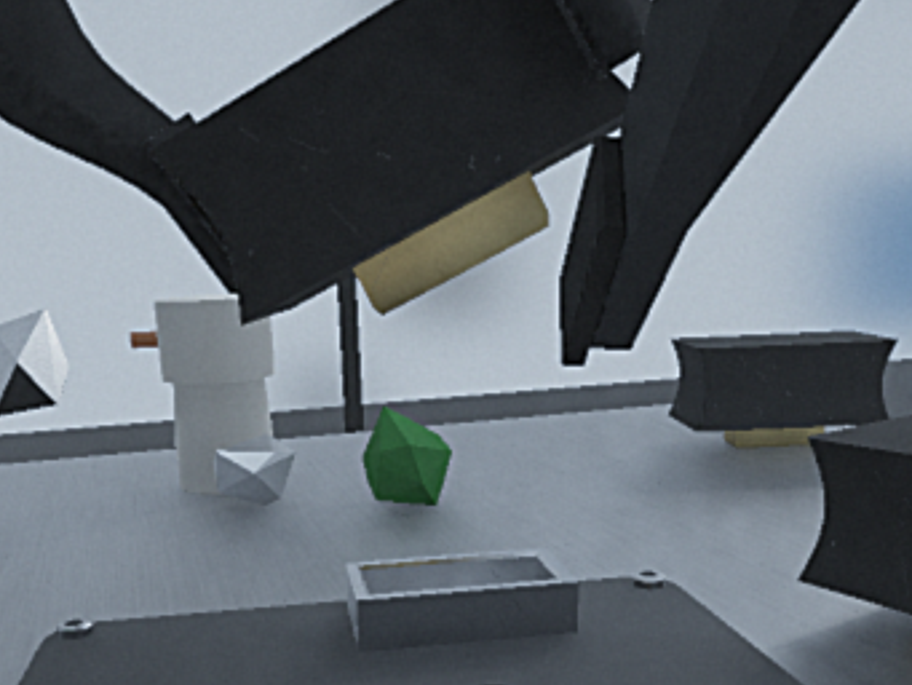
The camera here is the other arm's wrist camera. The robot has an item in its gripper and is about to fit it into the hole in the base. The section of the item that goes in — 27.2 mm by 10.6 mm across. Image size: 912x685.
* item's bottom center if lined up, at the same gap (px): [449, 269]
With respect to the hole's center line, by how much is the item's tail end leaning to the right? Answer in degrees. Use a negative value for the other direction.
-25
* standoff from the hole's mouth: 49 mm
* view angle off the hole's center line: 72°
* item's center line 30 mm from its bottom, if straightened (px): [461, 41]
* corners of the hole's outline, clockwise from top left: [360, 566], [536, 552], [559, 577], [369, 593]
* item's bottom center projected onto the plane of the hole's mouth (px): [473, 592]
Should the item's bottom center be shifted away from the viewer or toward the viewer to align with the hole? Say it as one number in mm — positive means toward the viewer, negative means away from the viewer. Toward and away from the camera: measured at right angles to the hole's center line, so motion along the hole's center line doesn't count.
-10
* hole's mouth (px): [457, 572]
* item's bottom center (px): [466, 271]
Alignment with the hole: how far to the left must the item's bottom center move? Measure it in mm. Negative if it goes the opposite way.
3
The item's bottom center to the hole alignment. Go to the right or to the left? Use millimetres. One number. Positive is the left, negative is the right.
3
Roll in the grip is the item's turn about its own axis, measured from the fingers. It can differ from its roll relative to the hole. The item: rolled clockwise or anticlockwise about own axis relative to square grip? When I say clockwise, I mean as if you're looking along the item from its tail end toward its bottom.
anticlockwise
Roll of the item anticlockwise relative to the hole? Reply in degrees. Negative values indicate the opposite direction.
-15
